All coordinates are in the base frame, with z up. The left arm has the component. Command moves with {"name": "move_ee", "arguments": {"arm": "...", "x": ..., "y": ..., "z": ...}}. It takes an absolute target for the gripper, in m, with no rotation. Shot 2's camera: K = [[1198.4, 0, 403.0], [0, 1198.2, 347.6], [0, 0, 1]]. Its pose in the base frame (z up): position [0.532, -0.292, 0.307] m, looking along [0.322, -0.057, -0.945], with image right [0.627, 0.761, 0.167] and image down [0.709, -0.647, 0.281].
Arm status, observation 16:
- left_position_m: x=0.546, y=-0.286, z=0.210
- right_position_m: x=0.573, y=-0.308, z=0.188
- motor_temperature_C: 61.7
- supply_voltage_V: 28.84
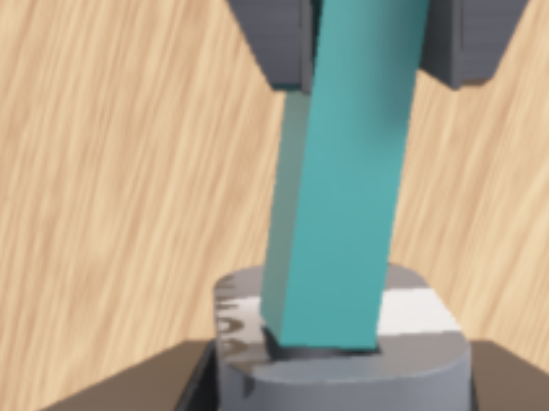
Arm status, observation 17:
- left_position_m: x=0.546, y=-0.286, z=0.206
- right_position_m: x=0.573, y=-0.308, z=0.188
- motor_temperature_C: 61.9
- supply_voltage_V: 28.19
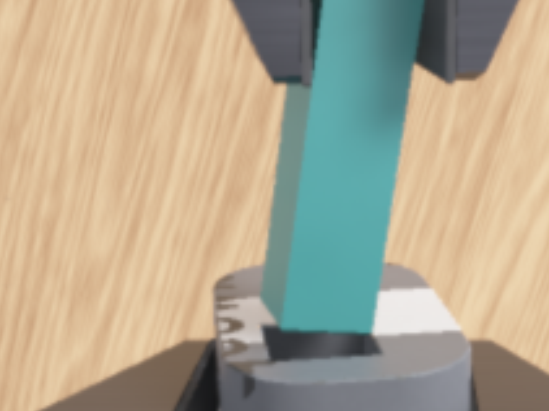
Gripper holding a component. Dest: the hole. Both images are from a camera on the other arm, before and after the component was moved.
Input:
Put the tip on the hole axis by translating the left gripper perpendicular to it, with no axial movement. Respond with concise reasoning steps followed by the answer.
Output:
Now at x=0.546, y=-0.286, z=0.206
Move by x=0.000, y=0.000, z=0.002
x: 0.546 + 0.000 = 0.546
y: -0.286 + 0.000 = -0.286
z: 0.206 + 0.002 = 0.208
Final answer: {"name": "move_ee", "arguments": {"arm": "left", "x": 0.546, "y": -0.286, "z": 0.208}}
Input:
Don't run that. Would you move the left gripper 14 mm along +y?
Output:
{"name": "move_ee", "arguments": {"arm": "left", "x": 0.546, "y": -0.272, "z": 0.206}}
